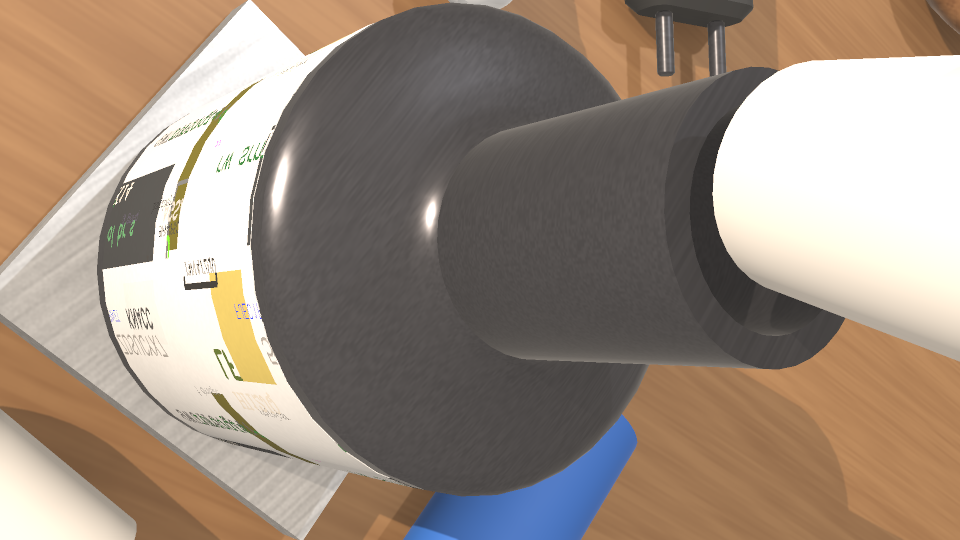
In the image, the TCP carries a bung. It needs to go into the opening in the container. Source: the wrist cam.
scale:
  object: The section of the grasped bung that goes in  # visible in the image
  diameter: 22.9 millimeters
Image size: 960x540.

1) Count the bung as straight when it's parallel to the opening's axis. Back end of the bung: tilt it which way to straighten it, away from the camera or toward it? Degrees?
Away from the camera, 14°

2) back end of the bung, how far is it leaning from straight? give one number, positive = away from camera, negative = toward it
-14°

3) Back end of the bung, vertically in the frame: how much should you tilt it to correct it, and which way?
12°, up

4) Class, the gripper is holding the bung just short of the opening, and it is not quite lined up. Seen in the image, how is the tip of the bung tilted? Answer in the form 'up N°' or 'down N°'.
up 12°

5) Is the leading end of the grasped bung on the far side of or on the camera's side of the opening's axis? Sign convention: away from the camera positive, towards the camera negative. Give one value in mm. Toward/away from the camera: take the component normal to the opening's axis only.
-1.9
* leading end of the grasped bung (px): [811, 179]
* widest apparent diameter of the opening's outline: 236 px
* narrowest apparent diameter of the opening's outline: 155 px
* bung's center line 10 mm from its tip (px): [890, 192]
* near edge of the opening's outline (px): [691, 228]
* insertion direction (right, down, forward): [-0.57, 0.04, 0.82]
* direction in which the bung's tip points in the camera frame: [-0.38, -0.19, 0.90]
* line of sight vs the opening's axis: 51°
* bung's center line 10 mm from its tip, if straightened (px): [909, 165]
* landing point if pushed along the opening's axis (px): [756, 187]
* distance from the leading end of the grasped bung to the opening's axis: 3.7 mm
